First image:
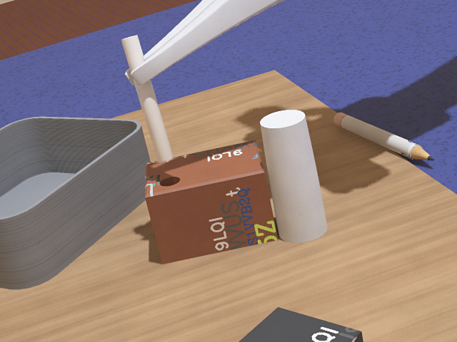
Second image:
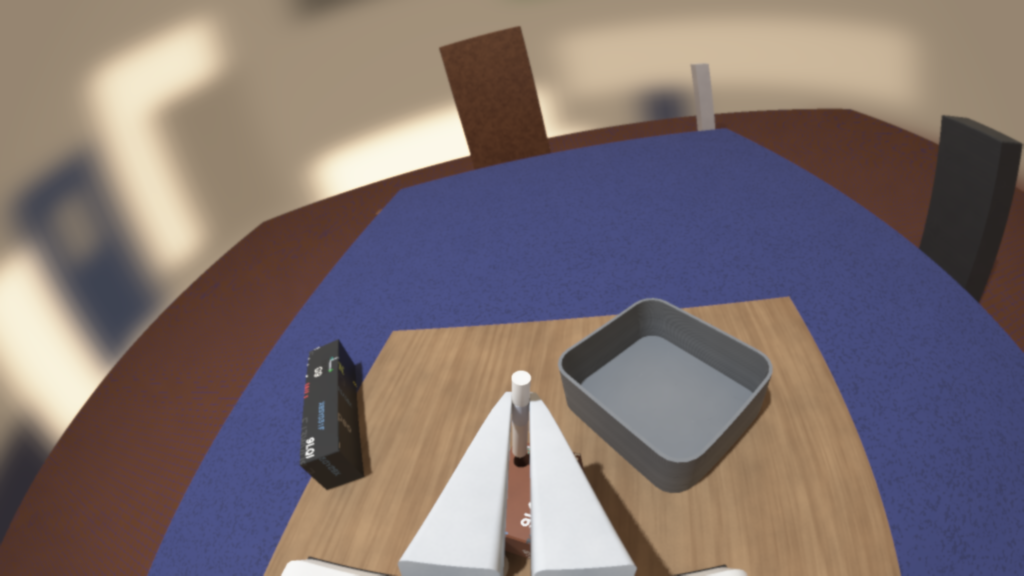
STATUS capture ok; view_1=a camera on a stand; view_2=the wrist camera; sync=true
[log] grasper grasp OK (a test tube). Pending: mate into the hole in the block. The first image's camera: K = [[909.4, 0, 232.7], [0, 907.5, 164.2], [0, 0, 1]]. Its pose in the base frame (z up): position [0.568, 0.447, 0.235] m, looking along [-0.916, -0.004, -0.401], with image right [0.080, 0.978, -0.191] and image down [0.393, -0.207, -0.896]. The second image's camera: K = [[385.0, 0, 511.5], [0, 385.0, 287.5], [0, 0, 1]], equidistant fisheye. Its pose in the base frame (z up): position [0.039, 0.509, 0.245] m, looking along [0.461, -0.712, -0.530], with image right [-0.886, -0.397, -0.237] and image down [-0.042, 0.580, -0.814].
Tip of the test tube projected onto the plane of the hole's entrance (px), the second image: (524, 461)
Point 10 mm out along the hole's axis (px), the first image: (165, 164)
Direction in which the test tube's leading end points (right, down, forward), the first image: [0.27, 0.95, 0.18]
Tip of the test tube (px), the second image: (519, 451)
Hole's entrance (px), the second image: (522, 459)
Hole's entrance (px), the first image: (169, 181)
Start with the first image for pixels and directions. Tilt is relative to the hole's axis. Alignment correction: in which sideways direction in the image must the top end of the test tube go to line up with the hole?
Right
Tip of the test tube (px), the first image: (166, 160)
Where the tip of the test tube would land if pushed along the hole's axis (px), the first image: (170, 180)
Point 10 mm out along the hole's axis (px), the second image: (518, 451)
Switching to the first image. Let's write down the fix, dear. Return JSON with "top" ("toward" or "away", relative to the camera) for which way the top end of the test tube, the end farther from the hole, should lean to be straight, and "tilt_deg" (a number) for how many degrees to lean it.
{"top": "toward", "tilt_deg": 13}
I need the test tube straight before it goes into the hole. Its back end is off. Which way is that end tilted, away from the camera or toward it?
Away from the camera.
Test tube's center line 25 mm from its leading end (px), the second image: (520, 428)
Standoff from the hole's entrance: 11.5 mm
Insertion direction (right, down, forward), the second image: [0.24, 0.81, 0.53]
